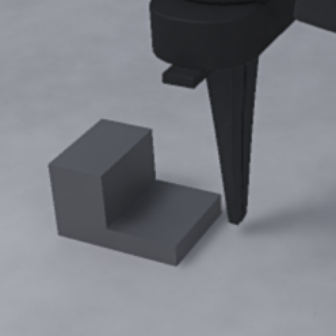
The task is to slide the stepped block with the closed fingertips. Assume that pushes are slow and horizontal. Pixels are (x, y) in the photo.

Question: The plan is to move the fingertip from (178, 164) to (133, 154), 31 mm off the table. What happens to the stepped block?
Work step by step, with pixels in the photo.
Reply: In the photo, it goes mostly left.
The center of mass is at (121, 192). Projected to the push's height, it's at (119, 175).
The push's line passes above the center of mass.
Pushing left, above the center of mass, turns it counterclockwise.
Answer: It slides, and turns counterclockwise by about 15° (seen from above).
